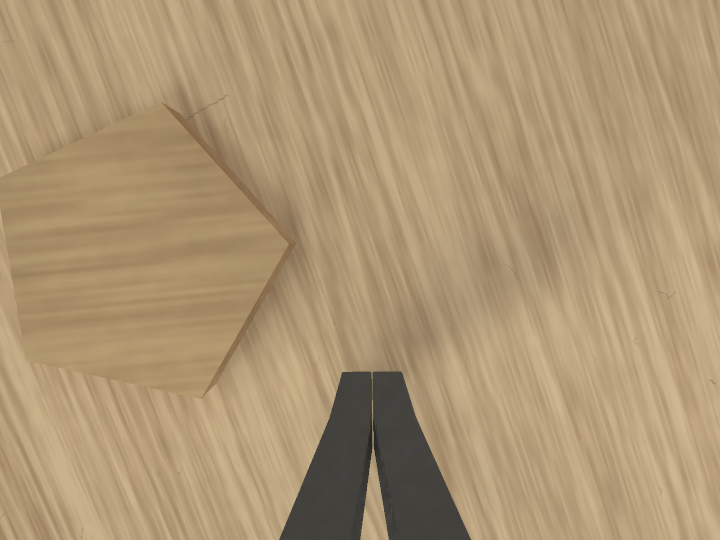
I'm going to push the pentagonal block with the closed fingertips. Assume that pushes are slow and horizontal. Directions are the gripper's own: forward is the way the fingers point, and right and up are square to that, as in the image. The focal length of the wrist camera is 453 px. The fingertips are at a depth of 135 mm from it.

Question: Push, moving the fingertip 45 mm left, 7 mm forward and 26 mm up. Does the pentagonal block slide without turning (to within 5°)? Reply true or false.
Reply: true

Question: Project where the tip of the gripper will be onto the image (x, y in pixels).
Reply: (217, 298)

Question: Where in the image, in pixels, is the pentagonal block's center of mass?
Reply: (145, 258)

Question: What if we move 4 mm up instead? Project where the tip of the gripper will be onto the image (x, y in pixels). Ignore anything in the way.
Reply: (373, 373)

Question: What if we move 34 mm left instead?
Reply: (257, 387)
